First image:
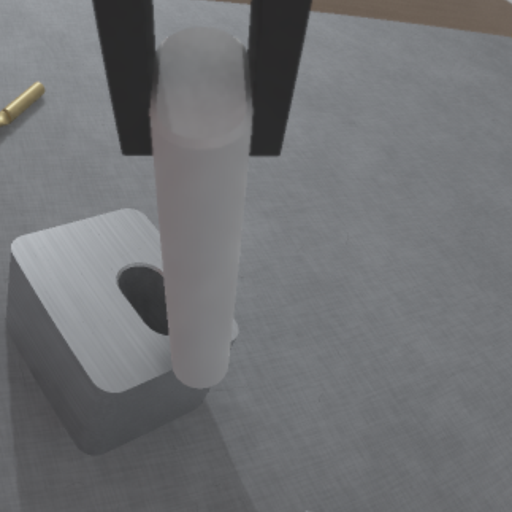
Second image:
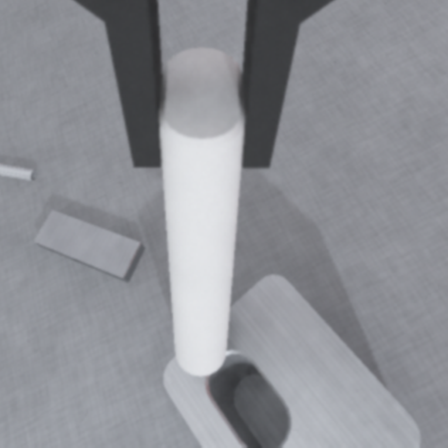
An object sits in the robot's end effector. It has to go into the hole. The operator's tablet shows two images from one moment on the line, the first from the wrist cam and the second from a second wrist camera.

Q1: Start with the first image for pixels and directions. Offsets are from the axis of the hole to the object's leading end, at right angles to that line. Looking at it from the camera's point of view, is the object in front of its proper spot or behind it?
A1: front

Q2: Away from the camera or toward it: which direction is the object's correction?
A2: Away from the camera.

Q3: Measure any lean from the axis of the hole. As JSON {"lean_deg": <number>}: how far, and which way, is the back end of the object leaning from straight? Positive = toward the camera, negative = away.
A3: {"lean_deg": 16}

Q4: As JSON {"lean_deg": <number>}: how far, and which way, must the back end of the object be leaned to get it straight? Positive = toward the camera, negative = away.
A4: {"lean_deg": -16}

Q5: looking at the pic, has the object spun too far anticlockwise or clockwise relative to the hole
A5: clockwise

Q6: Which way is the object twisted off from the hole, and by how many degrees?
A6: Clockwise, 36°

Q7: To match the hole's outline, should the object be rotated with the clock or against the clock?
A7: against

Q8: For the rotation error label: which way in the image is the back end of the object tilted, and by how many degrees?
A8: Left, 11°

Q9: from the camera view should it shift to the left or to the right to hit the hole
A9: to the left
